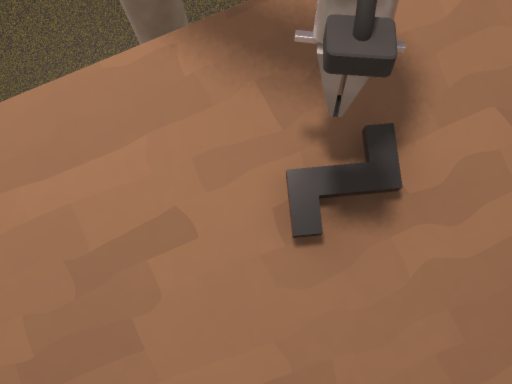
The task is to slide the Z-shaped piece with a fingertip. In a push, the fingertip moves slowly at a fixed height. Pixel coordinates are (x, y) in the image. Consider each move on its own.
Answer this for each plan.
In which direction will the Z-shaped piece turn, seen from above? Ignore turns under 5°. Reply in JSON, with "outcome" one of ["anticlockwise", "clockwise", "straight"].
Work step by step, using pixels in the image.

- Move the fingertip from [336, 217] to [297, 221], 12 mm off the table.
Center of mass: [343, 180]
Looking along the push, its line passes 38 mm left of the center of mass.
Pushing on the left turns it clockwise.
Answer: {"outcome": "clockwise"}

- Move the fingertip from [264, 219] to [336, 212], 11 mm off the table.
Center of mass: [343, 180]
Looking along the push, its line passes 32 mm right of the center of mass.
Pushing on the right turns it counterclockwise.
Answer: {"outcome": "anticlockwise"}
